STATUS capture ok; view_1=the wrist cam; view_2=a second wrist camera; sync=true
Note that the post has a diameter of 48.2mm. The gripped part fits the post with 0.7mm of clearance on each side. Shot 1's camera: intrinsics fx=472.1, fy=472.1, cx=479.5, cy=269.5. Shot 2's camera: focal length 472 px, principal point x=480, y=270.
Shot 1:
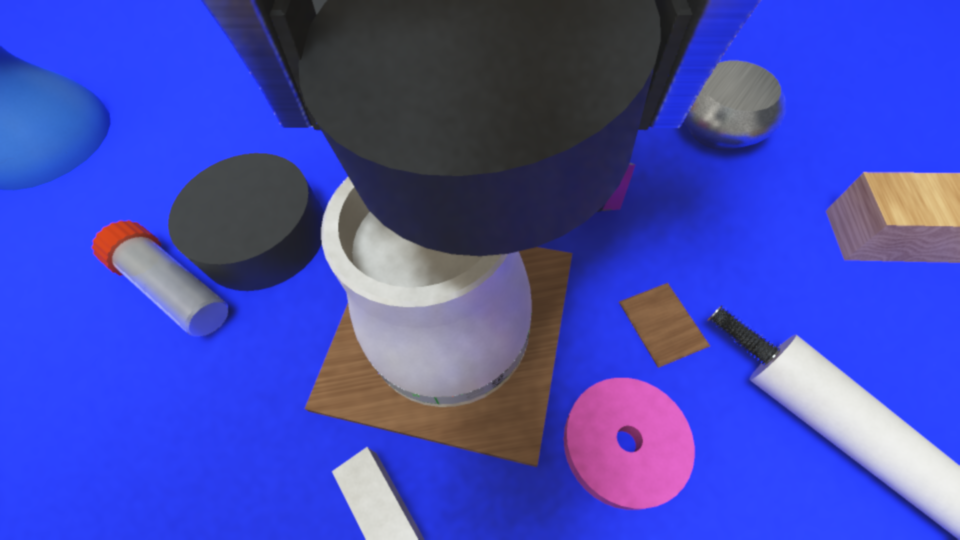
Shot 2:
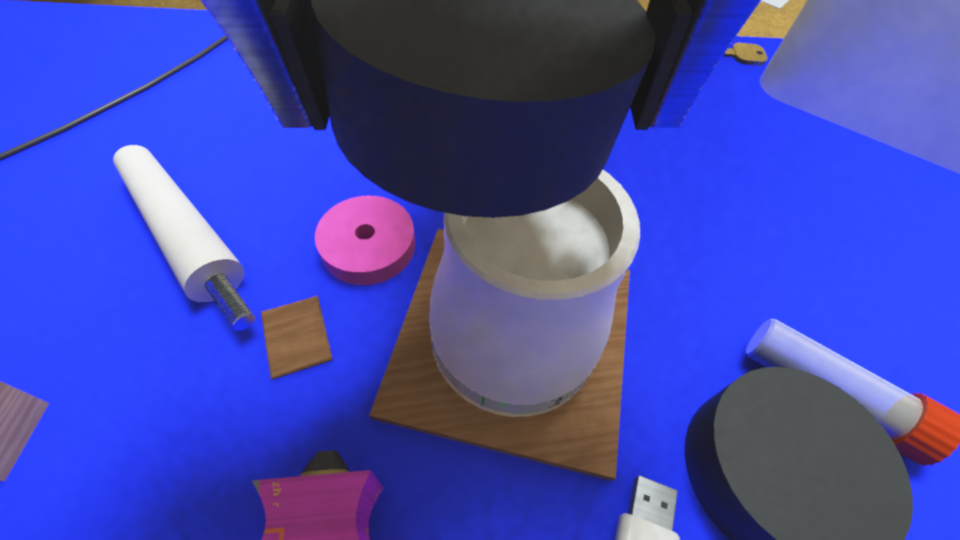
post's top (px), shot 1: x=418, y=215
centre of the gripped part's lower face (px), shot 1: x=487, y=132
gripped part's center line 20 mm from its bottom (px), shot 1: x=474, y=40
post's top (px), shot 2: x=542, y=212
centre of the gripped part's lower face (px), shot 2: x=474, y=116
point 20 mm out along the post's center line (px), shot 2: x=557, y=149
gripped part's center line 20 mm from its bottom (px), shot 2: x=487, y=11
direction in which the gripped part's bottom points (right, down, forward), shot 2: [-0.11, 0.60, 0.80]
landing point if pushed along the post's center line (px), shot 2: x=470, y=208
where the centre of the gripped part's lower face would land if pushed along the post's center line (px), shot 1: x=491, y=215
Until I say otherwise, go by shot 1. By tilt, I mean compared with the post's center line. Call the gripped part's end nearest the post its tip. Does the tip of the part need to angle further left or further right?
Further left
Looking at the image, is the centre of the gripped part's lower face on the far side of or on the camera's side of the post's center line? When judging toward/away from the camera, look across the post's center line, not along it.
camera's side
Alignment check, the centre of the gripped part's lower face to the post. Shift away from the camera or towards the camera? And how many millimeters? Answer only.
away, 3 mm
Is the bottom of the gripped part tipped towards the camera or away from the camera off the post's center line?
away
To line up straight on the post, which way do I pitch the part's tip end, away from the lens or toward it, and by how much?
Toward the lens, 2.5°
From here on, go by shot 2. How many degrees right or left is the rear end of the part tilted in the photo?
3.6° right.
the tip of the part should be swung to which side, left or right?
right
